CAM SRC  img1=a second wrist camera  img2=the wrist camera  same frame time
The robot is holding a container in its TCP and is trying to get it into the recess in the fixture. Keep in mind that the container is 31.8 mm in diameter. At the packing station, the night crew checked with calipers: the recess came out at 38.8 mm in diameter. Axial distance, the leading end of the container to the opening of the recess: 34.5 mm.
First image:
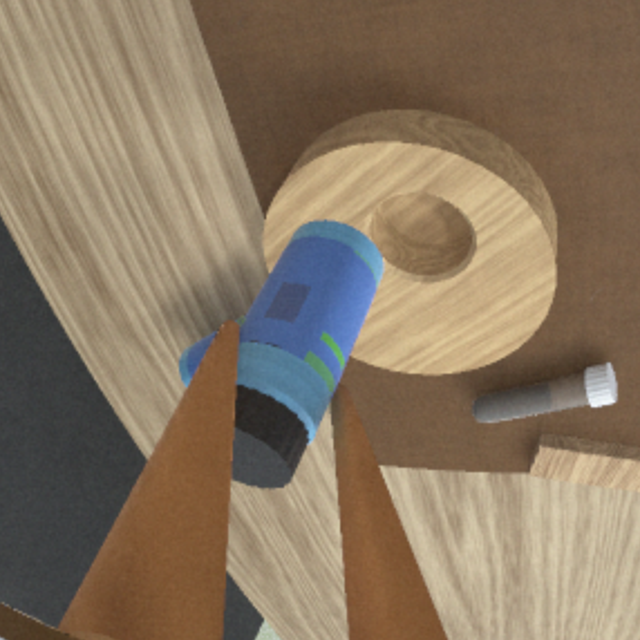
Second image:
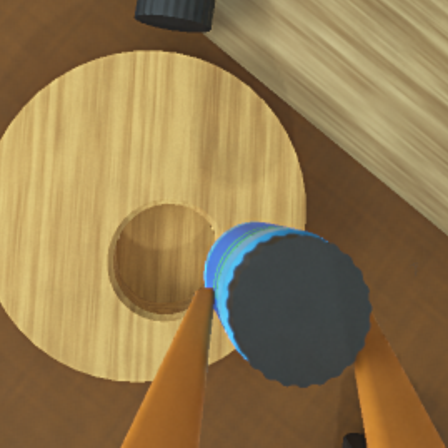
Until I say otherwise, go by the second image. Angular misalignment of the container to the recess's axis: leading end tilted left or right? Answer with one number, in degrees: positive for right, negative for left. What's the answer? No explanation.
0

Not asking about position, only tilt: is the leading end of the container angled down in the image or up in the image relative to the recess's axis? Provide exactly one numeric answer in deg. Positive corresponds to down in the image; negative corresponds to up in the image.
4

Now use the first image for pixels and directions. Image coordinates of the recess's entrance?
(419, 239)

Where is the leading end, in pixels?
(337, 254)

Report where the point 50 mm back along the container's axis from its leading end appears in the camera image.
(279, 372)

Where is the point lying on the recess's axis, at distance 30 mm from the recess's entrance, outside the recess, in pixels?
(402, 293)

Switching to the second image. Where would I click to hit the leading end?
(253, 272)

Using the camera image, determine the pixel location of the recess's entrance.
(167, 259)

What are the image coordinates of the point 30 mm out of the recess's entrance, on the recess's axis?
(168, 273)

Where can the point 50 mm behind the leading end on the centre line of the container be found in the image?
(279, 292)

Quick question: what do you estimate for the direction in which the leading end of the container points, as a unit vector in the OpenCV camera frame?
[-0.14, 0.21, 0.97]

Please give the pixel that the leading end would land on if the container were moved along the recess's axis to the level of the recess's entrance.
(241, 257)

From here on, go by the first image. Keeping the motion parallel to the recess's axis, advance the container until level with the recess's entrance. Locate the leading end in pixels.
(364, 195)

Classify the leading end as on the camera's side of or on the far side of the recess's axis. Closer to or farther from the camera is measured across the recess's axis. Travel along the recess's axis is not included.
camera's side

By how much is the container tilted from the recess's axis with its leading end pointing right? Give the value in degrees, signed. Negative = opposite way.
1

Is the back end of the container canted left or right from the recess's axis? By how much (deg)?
left, 1°
